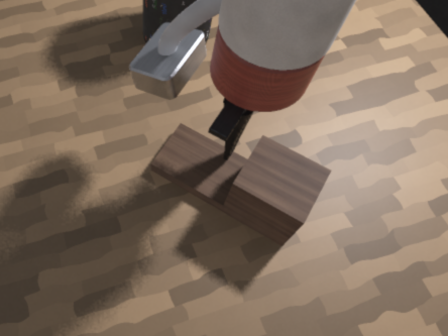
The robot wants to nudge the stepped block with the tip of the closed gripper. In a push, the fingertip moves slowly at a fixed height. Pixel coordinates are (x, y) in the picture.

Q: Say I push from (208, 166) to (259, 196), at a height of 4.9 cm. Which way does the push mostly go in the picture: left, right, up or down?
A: right

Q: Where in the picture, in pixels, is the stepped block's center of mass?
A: (255, 185)

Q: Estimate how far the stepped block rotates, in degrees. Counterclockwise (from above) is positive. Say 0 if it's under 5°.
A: 11
